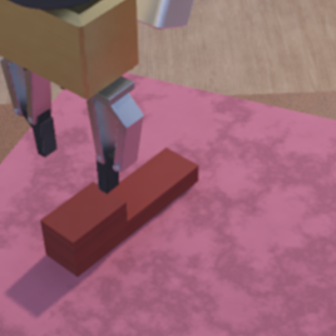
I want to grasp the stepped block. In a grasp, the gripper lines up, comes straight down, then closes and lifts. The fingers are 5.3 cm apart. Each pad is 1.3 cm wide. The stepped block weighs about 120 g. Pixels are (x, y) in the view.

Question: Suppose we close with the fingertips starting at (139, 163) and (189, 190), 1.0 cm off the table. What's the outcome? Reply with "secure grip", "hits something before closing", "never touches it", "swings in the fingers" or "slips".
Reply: secure grip
